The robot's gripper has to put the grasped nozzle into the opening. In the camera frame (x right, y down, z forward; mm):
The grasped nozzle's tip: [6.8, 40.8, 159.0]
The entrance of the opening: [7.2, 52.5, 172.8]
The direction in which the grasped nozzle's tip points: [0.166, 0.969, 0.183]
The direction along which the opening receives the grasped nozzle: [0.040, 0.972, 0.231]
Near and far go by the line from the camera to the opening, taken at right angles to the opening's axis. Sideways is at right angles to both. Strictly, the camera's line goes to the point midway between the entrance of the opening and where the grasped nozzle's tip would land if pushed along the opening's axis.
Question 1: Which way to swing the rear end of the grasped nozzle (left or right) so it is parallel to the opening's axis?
Right
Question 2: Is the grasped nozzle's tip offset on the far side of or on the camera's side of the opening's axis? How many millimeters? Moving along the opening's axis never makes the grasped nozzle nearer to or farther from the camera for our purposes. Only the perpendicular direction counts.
10.7 mm to the camera's side
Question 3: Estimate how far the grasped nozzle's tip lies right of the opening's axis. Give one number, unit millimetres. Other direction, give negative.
0.5
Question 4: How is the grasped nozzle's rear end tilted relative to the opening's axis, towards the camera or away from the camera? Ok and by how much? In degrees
2° away
